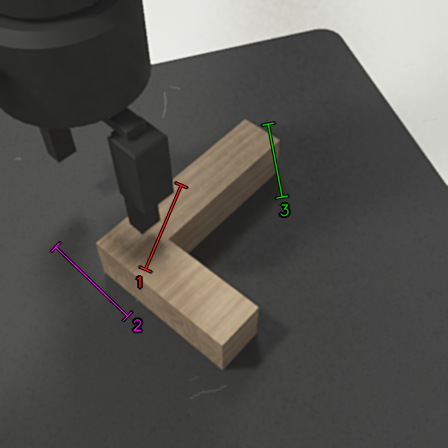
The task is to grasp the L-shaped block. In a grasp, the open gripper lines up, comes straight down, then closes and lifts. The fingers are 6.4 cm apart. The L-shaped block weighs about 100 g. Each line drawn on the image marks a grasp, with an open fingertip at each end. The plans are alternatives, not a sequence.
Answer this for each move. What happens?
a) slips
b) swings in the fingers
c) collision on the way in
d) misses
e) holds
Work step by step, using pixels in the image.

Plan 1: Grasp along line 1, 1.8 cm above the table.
Open fingertips: [145, 269] and [181, 185]
Way in: a finger hits the L-shaped block at [181, 172].
Answer: c

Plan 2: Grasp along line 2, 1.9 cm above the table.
Open fingertips: [55, 247] and [127, 316]
Way in: clear.
Between the pads: nothing. They close 0.8 cm to the side of it.
Answer: d
